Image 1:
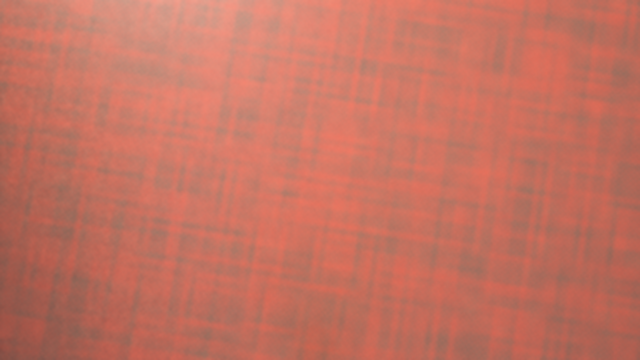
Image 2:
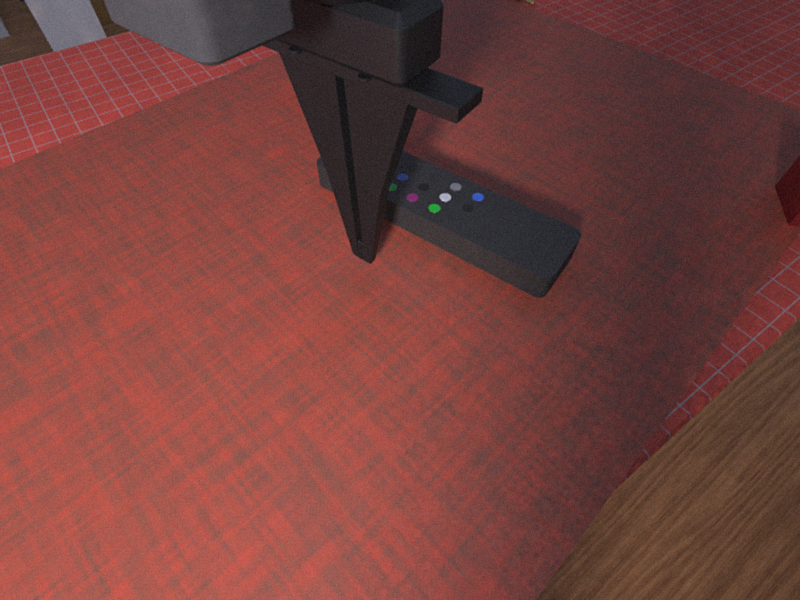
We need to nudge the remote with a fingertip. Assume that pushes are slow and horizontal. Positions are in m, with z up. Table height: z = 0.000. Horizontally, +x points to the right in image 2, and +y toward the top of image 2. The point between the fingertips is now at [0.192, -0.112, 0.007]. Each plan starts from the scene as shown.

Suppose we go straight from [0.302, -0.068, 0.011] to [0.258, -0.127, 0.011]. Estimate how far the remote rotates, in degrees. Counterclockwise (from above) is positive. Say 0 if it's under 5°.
-33

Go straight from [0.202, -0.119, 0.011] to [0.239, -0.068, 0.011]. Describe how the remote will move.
It slides along with almost no turn.

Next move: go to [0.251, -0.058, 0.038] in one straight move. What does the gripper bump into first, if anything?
Nothing

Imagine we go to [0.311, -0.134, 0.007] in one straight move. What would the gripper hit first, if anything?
The remote

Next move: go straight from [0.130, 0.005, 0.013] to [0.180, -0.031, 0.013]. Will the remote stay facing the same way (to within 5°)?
Yes
